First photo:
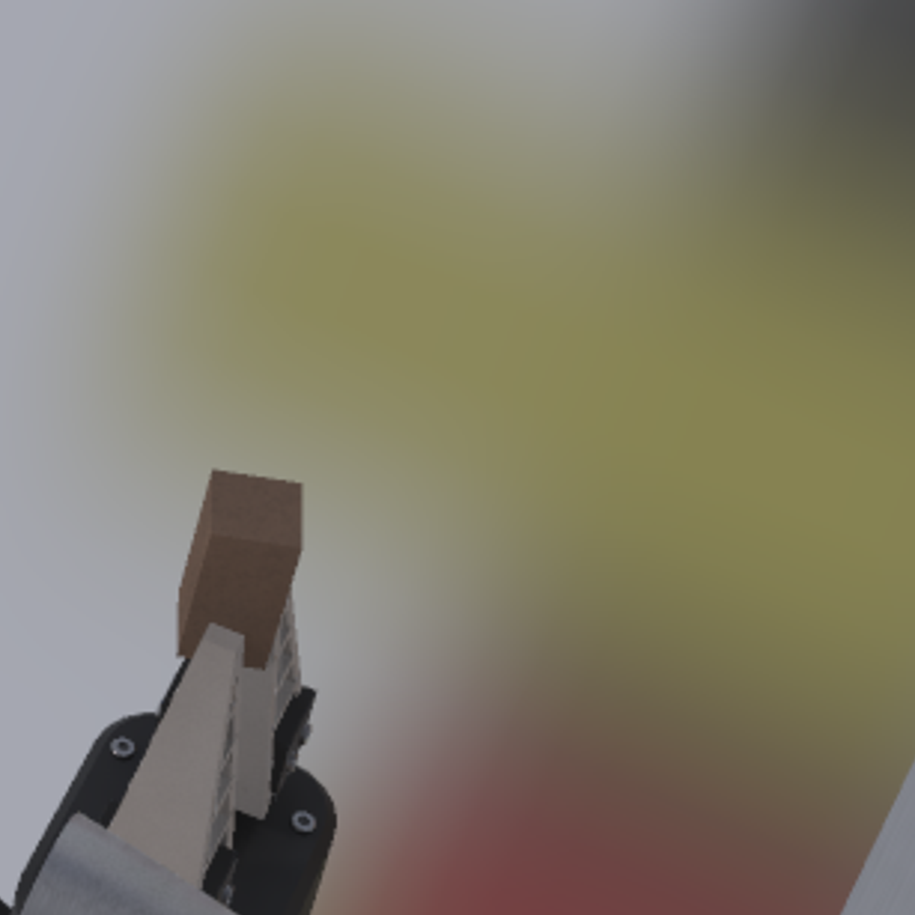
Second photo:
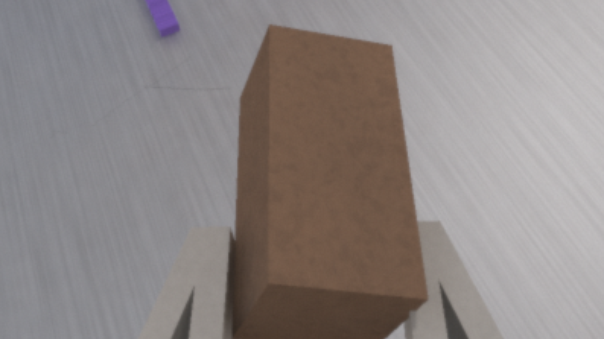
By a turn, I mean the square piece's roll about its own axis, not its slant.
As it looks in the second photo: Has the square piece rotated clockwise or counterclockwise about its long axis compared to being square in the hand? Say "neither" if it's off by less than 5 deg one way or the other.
Clockwise

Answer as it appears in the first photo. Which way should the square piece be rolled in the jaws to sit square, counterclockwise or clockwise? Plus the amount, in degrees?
20 deg clockwise

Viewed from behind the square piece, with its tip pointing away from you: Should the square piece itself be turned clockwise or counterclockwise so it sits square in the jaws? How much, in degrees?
20 deg counterclockwise
